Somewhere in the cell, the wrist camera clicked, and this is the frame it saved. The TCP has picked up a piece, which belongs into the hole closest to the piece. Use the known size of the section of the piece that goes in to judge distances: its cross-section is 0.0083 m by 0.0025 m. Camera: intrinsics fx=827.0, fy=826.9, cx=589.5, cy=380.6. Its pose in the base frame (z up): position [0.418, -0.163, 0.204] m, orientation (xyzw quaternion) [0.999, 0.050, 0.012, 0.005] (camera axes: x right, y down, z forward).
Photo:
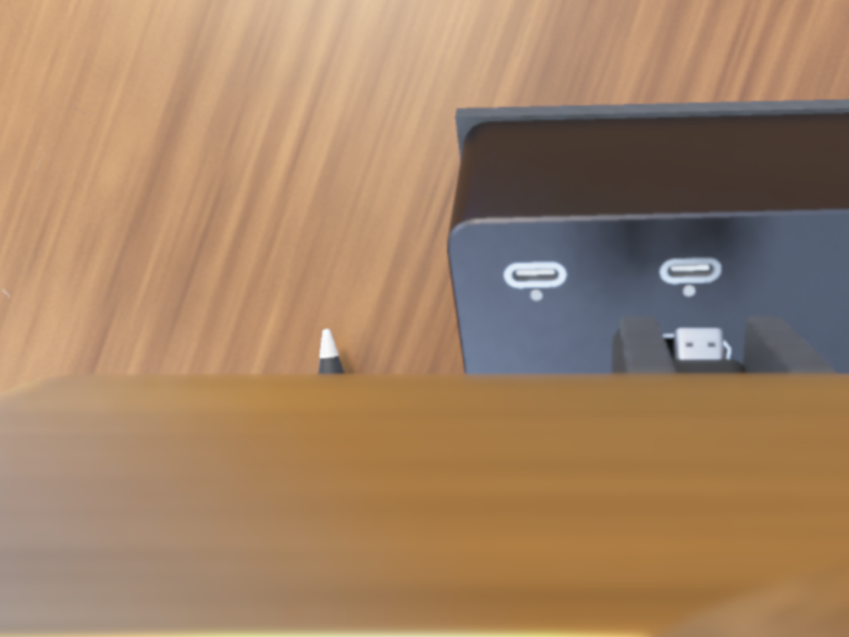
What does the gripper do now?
Swing the piece's back end 7 deg right and 20 deg toward the camera, pivoting on its tip. Shift the piece 1.0 mm right and 3.5 mm toward the camera. Then guide it straight in.
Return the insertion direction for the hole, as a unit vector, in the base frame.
[-0.09, 0.65, -0.75]
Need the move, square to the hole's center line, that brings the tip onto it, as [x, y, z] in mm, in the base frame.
[-0.3, 2.7, 2.4]
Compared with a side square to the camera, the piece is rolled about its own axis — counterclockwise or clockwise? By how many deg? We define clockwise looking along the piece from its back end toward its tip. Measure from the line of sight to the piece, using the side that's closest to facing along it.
9 deg clockwise
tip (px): [698, 331]
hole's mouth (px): [690, 270]
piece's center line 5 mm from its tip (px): [700, 357]
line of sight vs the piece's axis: 60 deg
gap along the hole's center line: 12.8 mm
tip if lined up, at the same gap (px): [700, 314]
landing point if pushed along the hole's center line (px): [688, 287]
